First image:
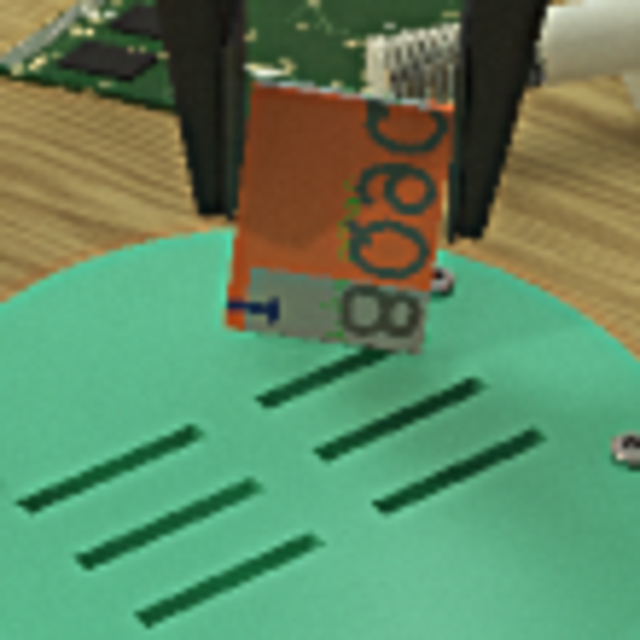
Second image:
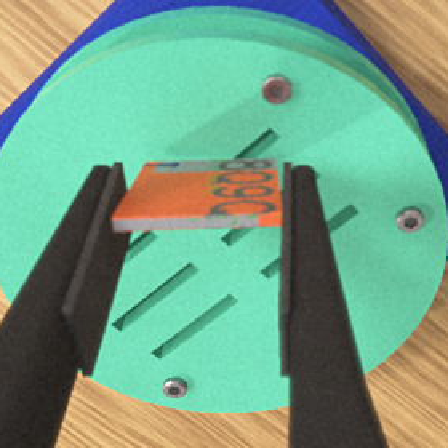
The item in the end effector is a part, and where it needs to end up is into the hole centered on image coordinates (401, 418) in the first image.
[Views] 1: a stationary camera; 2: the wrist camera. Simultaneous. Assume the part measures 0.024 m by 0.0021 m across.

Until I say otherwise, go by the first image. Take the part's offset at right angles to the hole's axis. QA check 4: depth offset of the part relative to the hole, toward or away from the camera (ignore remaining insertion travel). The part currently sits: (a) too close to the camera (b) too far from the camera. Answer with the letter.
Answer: b

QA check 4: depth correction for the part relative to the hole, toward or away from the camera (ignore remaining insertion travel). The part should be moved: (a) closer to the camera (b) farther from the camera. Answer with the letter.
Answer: a

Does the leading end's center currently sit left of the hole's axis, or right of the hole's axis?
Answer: Left

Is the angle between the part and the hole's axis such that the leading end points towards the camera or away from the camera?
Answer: Towards

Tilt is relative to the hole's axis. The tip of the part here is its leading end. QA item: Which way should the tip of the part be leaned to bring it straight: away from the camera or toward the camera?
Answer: The tip should be leaned 15.7° away from the camera.

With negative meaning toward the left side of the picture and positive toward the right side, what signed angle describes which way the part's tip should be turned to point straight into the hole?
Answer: +3.0°

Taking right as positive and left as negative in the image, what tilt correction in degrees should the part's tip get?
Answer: 3.0°

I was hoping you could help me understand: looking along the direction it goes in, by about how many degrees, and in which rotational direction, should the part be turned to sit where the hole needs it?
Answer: 42.1° counterclockwise

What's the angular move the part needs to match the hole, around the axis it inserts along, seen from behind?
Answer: 42.1 degrees counterclockwise
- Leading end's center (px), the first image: [322, 339]
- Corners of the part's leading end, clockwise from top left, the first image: [224, 322], [422, 349], [421, 355], [222, 329]
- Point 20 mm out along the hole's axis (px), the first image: [413, 289]
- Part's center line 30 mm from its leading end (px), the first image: [353, 110]
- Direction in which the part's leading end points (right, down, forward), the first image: [-0.18, 0.91, 0.38]
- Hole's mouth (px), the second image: [269, 208]
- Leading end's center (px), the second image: [211, 164]
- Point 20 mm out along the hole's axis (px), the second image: [267, 274]
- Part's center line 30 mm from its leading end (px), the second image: [198, 217]
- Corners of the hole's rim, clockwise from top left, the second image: [219, 238], [311, 166], [321, 176], [229, 247]
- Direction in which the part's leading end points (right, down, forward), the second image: [-0.06, -0.21, 0.97]
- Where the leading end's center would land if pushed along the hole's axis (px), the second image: [212, 159]
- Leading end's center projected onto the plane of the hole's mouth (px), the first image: [322, 351]

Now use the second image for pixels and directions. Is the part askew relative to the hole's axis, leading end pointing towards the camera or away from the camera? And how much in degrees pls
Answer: Away, 16.0°

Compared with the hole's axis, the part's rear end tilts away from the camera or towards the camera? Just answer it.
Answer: Towards

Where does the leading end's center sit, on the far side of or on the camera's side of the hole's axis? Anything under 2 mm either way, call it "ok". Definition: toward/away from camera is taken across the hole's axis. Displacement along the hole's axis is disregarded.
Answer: Camera's side

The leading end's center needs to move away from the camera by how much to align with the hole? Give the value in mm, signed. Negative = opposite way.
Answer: 9.8
